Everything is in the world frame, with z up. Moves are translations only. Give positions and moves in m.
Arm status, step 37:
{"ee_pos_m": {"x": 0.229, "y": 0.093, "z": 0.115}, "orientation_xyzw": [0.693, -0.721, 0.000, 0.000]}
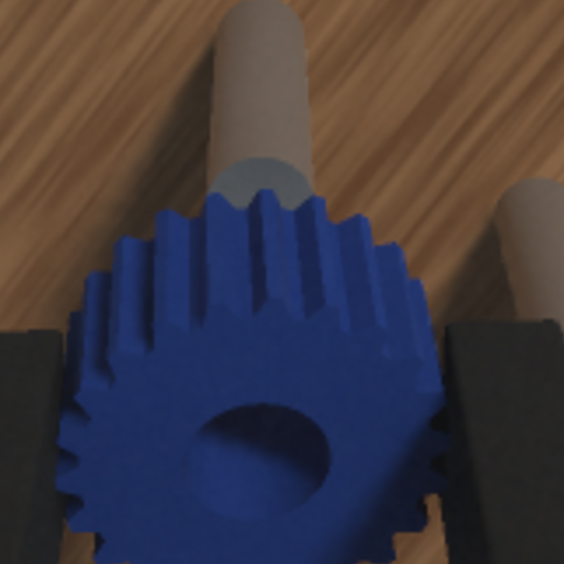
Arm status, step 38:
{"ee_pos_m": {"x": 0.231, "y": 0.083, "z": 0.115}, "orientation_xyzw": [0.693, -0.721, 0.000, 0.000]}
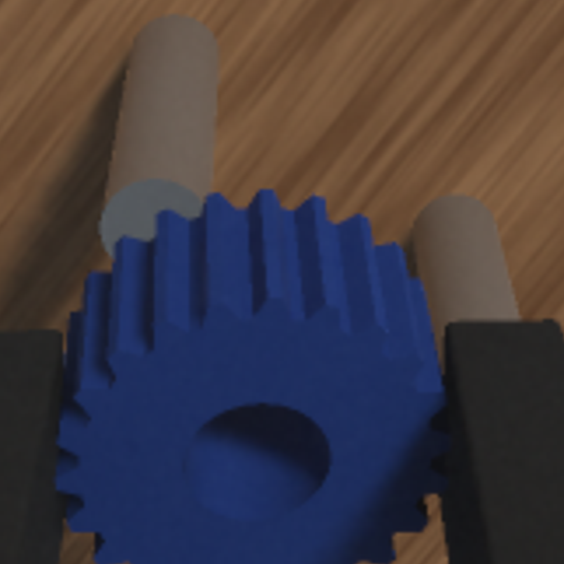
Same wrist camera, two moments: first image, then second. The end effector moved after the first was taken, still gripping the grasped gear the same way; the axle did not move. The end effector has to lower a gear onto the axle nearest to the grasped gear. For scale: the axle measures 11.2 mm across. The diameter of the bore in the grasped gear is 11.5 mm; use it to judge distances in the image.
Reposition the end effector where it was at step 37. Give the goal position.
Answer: {"x": 0.229, "y": 0.093, "z": 0.115}
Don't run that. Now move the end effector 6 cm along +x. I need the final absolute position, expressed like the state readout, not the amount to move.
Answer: {"x": 0.291, "y": 0.083, "z": 0.115}
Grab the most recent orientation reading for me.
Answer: [0.693, -0.721, 0.000, 0.000]
